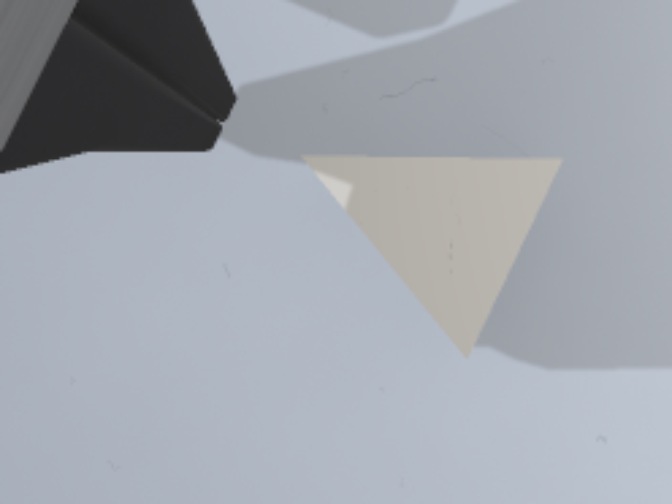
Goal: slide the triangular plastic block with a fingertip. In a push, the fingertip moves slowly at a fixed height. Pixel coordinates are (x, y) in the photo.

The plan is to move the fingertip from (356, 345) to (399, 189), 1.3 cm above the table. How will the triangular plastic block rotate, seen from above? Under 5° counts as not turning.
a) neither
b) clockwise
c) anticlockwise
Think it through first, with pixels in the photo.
In the photo, it goes mostly up.
The center of mass is at (442, 227).
The push's line passes left of the center of mass.
Pushing up, left of the center of mass, turns it clockwise.
Answer: b
